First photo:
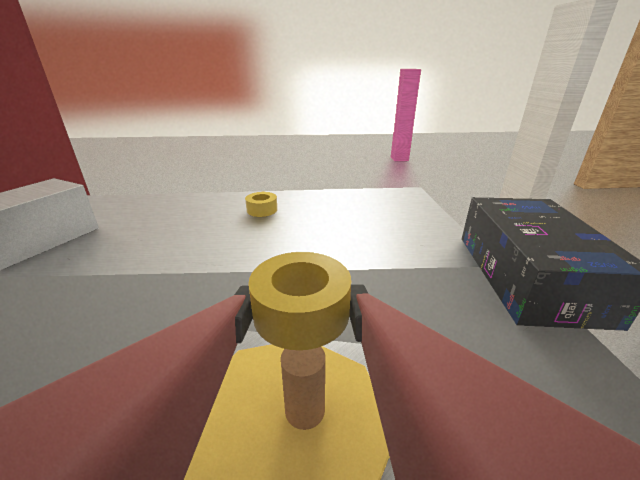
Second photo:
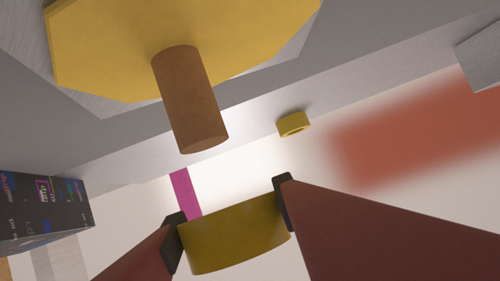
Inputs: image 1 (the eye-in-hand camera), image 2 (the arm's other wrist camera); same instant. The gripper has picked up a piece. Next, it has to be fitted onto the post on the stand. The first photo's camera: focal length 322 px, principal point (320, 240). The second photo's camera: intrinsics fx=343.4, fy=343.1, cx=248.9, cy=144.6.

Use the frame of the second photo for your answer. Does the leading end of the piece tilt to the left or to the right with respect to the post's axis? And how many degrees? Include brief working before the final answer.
Leading end at (226, 207)
10 mm back along its center line: (235, 234)
If it were straight, that would be at (235, 234)
The difference has a component of 0.0 px to the left
At about 2.78 px/mm, that's 0.0 / 2.78 = 0.0 mm
Its tail end leans asin(0.0 / 10) = 0° that way
=> 0 degrees
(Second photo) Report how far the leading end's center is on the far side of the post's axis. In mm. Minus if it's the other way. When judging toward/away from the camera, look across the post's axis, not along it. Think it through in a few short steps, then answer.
The second photo: leading end at (226, 207), post at (204, 145)
The first photo: leading end at (301, 313), post at (303, 357)
Let g be the gap along the axis, d the offset away from the second photo's camera, and s the offset to the right in the second photo
s ≈ 0.0 mm
In the second photo it looks 24.3 mm out along the axis: 0.98 g + 0.2 d = 24.3
In the first photo it looks 16.2 mm out along the axis: 0.65 g + 0.74 d + 0.17 s = 16.2
Solving: g = 24.8 mm, d = 0.1 mm
=> 0.1
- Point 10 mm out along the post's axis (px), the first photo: (302, 340)
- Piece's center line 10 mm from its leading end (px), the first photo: (300, 293)
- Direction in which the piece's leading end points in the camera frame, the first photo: [0.00, 0.87, 0.49]
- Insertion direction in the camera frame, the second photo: [-0.34, -0.93, 0.15]
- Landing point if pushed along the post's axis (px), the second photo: (205, 145)
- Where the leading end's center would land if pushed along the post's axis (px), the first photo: (303, 357)
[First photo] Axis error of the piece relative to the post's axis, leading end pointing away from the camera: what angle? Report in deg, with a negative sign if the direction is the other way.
0
